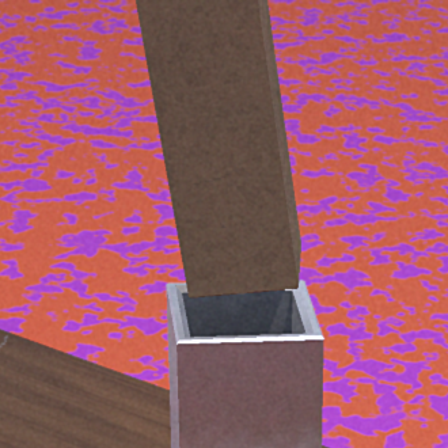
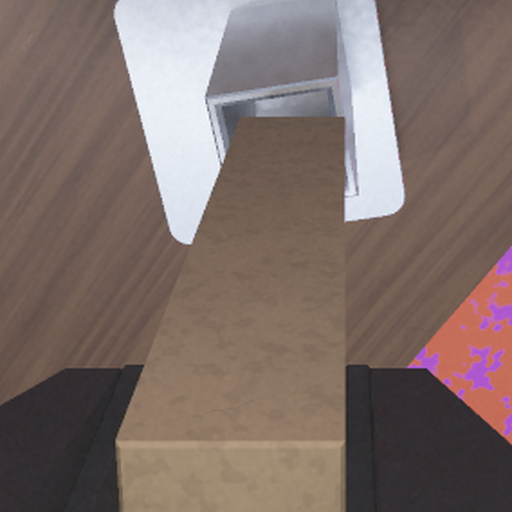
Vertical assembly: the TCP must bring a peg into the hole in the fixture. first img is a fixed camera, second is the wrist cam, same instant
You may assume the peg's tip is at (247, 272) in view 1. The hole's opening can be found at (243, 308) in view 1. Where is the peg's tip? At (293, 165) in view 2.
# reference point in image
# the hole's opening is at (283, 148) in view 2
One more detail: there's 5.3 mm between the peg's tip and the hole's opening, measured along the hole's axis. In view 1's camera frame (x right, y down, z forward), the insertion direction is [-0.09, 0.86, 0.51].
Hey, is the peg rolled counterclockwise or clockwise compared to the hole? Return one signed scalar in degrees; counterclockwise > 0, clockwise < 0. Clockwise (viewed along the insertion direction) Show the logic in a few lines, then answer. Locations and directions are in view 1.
Across its tip, its midline runs from (193, 276) to (300, 267)
Matched to the hole, that would run from (193, 280) to (300, 264)
So it's rolled about 9° clockwise
So: -9
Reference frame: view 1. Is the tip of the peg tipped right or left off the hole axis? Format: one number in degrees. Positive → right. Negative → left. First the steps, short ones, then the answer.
Tip at (247, 272)
30 mm back along its center line: (216, 81)
If it were straight, that would be at (245, 79)
The difference has a component of 29.1 px left
At about 7.06 px/mm, that's 29.1 / 7.06 = 4.1 mm
Its rear end leans asin(4.1 / 30) = 8° that way, so its tip points right
So: 8
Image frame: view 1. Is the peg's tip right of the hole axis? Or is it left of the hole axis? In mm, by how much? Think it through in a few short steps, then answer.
Tip at (247, 272), hole at (243, 308)
Gap along the axis ≈ 5.3 mm
Pushed straight in, it lands at (247, 304)
Its miss has a component of 3.9 px right
Scale that way ≈ 6.59 px/mm
Offset = 3.9 / 6.59 = 0.6 mm
So: Right, 0.6 mm
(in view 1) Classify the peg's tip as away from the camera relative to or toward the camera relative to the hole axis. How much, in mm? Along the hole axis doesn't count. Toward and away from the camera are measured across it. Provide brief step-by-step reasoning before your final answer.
View 1: tip at (247, 272), hole at (243, 308)
View 2: tip at (293, 165), hole at (283, 148)
Let g be the gap along the axis, d the offset away from view 1's camera, and s the offset to the right in view 1
s ≈ 0.6 mm
In view 1 it looks 5.6 mm out along the axis: 0.91 g + 0.41 d = 5.6
In view 2 it looks 1.8 mm across the axis (right is positive): 0.99 d + 0.16 s = 1.8
Solving: g = 5.4 mm, d = 1.7 mm
So: Away, 1.7 mm
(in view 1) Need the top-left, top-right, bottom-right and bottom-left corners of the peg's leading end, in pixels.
(197, 255), (301, 246), (298, 289), (188, 299)
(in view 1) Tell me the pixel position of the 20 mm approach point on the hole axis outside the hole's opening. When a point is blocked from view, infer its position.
(242, 184)
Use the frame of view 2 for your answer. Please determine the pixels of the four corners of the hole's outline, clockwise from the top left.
(220, 108), (326, 92), (343, 186), (241, 202)
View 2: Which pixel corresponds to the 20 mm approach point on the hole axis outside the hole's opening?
(278, 206)
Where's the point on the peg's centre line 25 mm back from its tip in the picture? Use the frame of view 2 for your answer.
(284, 222)
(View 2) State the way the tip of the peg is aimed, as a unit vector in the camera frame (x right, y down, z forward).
[0.00, -0.26, 0.97]
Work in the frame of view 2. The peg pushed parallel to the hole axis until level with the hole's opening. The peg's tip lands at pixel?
(294, 151)
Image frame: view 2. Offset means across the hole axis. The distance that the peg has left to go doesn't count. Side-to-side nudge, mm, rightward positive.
-1.8 mm
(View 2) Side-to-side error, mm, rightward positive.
1.8 mm
